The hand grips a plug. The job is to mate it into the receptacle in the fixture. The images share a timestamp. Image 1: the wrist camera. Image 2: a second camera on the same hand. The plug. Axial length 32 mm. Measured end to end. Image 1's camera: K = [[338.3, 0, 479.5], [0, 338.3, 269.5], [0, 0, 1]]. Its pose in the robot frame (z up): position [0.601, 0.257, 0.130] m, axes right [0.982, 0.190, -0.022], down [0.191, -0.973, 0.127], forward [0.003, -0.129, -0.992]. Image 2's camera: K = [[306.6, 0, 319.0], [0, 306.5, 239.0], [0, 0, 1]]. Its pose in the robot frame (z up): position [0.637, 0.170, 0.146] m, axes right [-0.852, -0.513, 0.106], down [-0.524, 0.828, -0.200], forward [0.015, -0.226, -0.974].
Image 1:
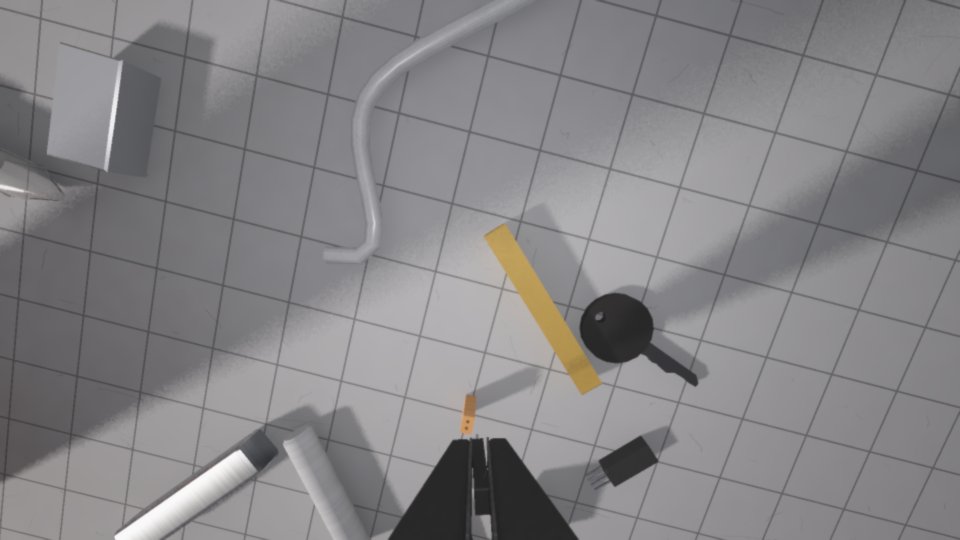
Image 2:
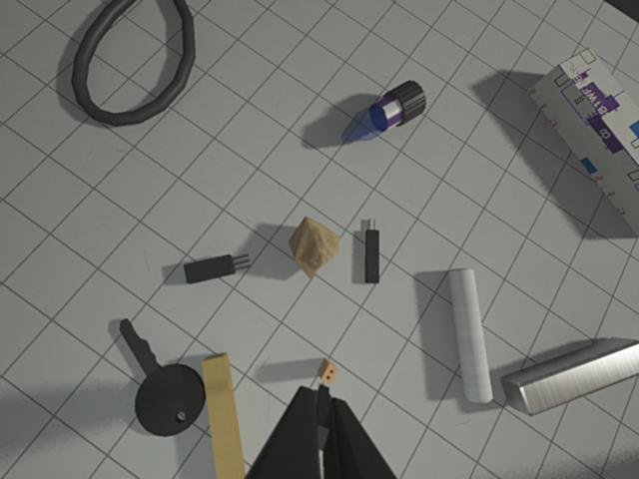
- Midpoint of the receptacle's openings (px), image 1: (467, 425)
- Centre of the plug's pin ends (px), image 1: (477, 439)
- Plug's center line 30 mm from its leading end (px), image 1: (481, 497)
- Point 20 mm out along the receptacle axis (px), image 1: (463, 463)
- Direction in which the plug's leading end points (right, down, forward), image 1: [-0.05, 0.04, 1.00]
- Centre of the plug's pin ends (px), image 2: (321, 386)
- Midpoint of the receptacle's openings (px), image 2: (329, 374)
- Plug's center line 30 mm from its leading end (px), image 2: (320, 433)
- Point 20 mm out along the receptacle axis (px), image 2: (338, 388)
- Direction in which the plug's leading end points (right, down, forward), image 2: [0.02, 0.07, 1.00]
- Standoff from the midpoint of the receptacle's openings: 12.3 mm
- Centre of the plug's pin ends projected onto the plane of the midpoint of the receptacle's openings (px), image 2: (318, 378)
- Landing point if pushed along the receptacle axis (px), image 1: (478, 418)
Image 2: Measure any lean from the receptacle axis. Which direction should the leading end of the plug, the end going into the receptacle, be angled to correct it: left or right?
left
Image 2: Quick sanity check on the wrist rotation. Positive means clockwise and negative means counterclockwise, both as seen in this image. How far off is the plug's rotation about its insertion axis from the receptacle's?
-12°
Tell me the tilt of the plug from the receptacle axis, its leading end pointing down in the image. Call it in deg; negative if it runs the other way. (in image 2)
-8
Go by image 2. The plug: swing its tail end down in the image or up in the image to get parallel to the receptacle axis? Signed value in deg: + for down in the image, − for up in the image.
-8
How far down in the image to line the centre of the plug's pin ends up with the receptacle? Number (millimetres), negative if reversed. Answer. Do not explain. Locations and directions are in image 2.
-1.3
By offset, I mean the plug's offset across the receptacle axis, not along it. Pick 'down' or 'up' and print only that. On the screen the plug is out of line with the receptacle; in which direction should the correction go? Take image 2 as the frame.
up
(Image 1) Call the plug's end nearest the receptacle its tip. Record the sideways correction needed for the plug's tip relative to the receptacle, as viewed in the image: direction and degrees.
Right, 3°
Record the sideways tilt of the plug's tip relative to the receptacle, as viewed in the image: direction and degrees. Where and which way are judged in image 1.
Left, 3°
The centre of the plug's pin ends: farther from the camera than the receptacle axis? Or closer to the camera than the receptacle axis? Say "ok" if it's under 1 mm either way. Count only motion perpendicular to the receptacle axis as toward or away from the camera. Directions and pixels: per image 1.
Closer
